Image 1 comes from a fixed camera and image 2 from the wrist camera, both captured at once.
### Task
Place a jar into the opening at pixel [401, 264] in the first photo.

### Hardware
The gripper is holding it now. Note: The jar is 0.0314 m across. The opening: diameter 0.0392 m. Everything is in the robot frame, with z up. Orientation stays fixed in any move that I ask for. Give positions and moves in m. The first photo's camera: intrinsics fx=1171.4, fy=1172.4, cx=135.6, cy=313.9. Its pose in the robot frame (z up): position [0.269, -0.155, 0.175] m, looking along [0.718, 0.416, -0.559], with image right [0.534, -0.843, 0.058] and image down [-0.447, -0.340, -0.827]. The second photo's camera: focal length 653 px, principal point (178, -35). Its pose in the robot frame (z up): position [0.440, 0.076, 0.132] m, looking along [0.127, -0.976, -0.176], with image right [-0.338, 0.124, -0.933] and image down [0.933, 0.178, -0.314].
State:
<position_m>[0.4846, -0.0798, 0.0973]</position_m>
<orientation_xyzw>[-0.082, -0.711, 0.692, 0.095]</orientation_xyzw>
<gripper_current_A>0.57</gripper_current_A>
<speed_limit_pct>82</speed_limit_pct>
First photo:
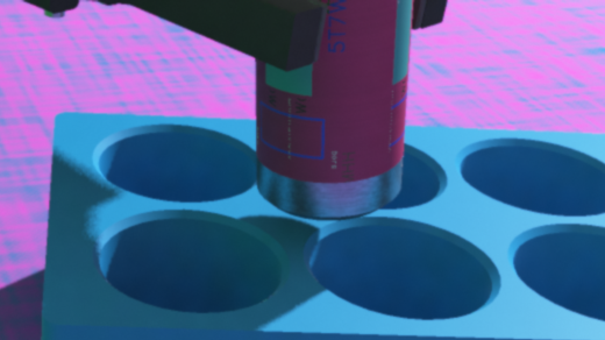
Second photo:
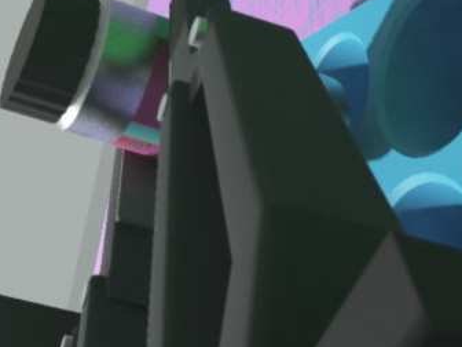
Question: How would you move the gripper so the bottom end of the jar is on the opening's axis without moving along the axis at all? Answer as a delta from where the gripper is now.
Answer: [-0.0041, -0.0207, 0.0000]
